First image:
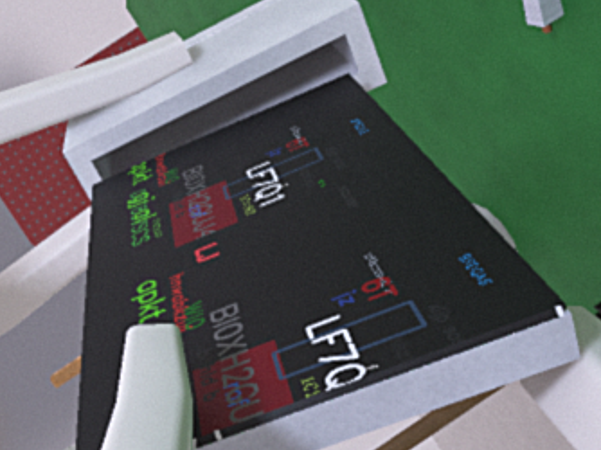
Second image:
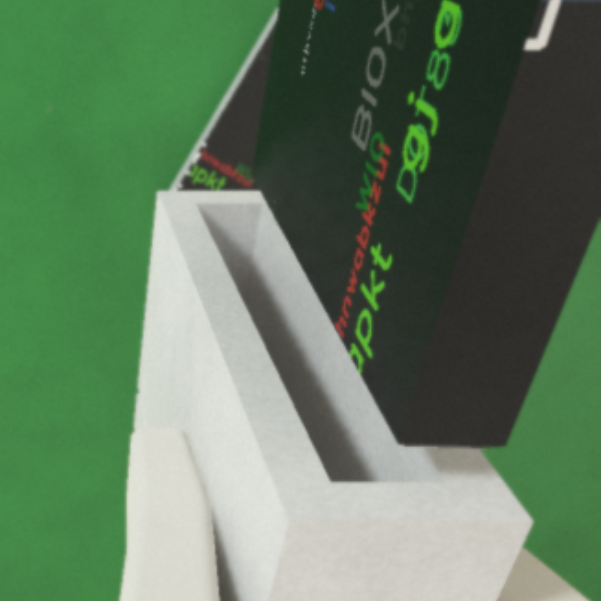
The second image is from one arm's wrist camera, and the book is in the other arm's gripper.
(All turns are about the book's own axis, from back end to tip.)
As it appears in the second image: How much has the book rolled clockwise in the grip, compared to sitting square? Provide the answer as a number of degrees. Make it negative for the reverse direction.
-23
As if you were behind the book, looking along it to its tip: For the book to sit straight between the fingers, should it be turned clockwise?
Yes
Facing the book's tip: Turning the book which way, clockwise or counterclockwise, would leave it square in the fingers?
Counterclockwise
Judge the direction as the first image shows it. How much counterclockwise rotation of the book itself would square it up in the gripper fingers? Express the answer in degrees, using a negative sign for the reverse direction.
-23
